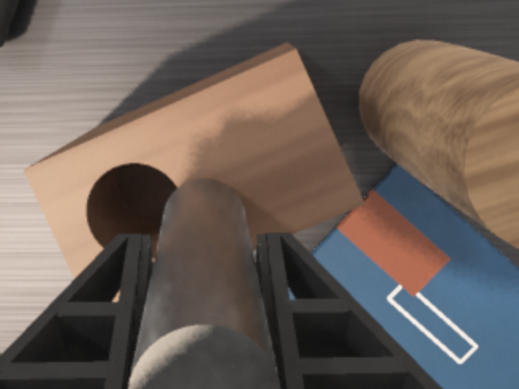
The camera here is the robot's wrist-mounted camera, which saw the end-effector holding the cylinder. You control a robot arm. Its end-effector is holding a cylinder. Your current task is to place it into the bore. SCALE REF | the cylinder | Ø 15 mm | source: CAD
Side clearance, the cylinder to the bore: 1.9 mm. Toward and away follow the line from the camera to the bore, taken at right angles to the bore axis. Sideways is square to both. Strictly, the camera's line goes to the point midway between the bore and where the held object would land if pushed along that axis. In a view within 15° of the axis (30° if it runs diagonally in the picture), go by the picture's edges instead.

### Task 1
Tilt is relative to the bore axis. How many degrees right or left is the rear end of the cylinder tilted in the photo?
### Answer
5.6° right.
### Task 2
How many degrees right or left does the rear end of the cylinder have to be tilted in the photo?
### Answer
5.6° left.
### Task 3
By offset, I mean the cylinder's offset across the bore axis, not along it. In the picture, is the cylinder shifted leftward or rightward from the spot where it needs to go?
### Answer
It's shifted rightward.
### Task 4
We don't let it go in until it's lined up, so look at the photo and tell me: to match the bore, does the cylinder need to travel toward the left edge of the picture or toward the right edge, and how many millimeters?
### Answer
Toward the left edge, 11.9 mm
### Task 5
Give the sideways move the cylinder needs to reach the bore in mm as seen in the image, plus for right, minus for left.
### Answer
-11.9 mm
